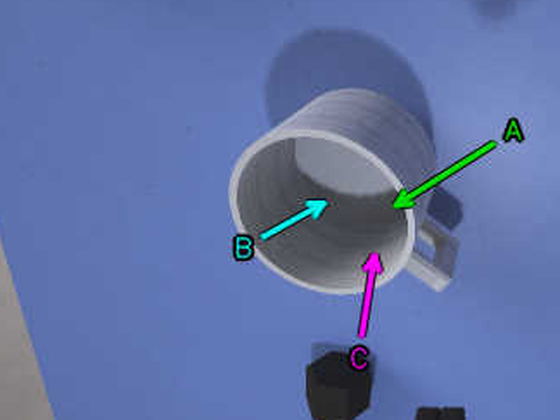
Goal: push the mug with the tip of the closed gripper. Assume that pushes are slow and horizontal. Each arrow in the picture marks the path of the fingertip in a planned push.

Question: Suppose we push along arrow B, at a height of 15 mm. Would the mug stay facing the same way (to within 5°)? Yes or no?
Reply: Yes

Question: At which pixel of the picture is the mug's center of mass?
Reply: (359, 190)

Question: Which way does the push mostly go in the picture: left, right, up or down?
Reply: right

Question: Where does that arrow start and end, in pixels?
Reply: From (263, 236) to (323, 203)
